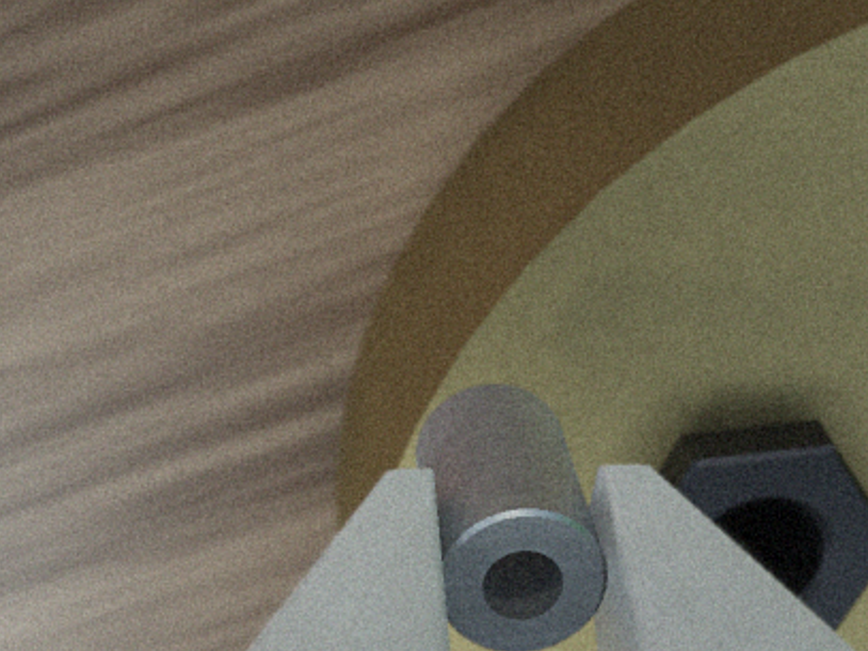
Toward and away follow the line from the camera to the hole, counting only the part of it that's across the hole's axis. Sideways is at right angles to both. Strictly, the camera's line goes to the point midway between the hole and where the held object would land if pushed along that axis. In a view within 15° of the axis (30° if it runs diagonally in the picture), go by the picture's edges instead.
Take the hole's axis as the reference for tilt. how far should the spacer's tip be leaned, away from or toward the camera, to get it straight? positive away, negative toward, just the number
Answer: +1.5°

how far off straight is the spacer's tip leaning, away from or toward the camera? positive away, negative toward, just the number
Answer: -1.5°

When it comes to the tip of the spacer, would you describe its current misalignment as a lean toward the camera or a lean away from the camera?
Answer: Toward

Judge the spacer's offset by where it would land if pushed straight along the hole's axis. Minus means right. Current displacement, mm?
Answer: 13.5 mm

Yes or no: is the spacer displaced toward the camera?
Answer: Yes
